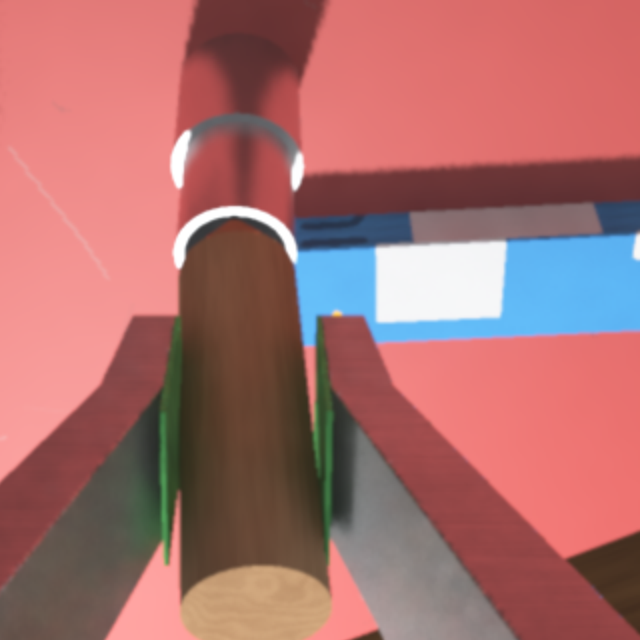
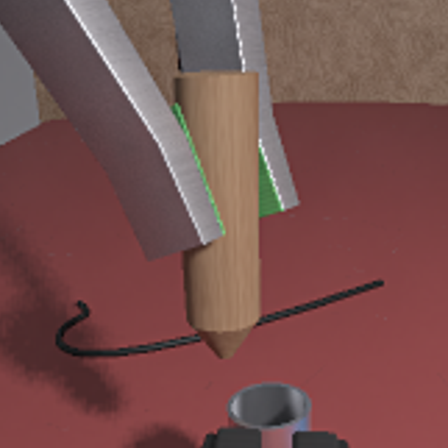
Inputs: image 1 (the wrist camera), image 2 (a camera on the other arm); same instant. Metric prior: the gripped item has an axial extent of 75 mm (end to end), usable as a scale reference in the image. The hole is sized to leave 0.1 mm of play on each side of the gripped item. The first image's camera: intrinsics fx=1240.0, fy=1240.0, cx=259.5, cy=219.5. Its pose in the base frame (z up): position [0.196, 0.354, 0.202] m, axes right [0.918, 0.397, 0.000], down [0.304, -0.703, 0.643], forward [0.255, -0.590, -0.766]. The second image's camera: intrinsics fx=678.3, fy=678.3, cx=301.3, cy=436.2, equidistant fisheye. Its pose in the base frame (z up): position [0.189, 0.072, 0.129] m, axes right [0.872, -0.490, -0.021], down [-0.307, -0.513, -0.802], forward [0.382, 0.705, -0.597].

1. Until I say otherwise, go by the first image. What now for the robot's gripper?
Swing the gripped item's rear end 3 degrees to the left, pivoting on its leading end. Move the gripped item 15.1 mm further from the camera. Then guide it straight in.
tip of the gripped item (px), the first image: (234, 229)
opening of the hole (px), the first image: (235, 254)
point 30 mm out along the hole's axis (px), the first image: (232, 371)
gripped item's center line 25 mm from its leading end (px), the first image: (240, 331)
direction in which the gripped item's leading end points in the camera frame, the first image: [-0.05, -0.64, 0.76]
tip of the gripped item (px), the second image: (225, 355)
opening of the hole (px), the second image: (268, 405)
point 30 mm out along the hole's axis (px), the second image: (263, 304)
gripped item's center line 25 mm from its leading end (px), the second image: (221, 269)
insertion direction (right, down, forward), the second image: [0.02, 0.80, 0.60]
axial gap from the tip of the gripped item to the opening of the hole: 10.5 mm
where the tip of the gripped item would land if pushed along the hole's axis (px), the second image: (228, 387)
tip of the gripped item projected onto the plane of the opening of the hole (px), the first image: (235, 192)
